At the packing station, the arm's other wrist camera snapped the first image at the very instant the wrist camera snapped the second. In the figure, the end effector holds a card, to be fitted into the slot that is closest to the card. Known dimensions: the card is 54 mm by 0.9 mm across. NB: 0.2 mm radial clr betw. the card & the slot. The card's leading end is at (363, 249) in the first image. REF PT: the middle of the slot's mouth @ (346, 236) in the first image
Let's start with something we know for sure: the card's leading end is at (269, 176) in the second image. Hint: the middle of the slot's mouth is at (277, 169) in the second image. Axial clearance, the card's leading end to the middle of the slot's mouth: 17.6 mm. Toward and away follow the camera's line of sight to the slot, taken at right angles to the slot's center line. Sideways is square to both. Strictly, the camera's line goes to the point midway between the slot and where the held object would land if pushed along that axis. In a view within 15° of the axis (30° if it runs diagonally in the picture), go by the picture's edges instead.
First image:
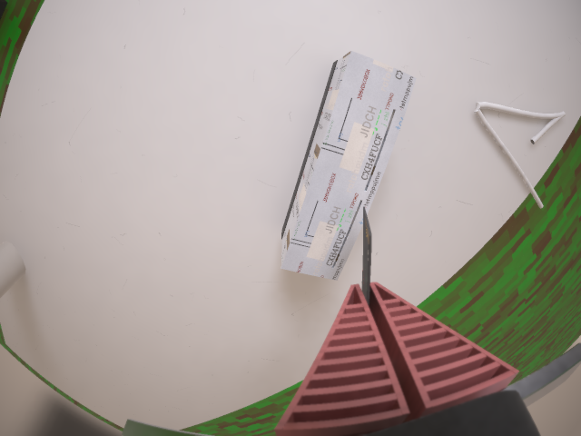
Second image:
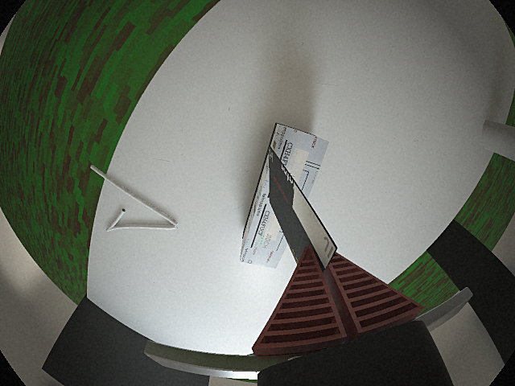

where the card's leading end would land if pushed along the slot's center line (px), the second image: (268, 170)
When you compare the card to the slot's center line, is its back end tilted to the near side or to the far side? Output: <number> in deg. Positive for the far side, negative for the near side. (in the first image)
-22
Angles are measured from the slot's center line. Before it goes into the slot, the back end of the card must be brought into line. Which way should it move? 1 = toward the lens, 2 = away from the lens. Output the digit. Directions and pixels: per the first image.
2
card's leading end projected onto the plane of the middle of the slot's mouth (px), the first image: (357, 235)
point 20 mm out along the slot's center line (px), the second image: (279, 177)
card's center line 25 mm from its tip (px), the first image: (364, 261)
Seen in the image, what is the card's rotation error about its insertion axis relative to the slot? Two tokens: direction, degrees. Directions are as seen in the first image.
anticlockwise 20
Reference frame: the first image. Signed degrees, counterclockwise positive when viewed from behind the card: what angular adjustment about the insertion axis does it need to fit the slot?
-20
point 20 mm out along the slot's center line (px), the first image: (353, 252)
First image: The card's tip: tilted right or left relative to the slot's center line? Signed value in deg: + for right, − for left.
+6
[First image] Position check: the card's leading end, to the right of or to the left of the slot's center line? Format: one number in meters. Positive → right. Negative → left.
+0.0068
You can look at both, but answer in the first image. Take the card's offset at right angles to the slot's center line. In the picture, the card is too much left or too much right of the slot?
Too much right
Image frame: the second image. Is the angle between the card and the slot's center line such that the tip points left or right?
left
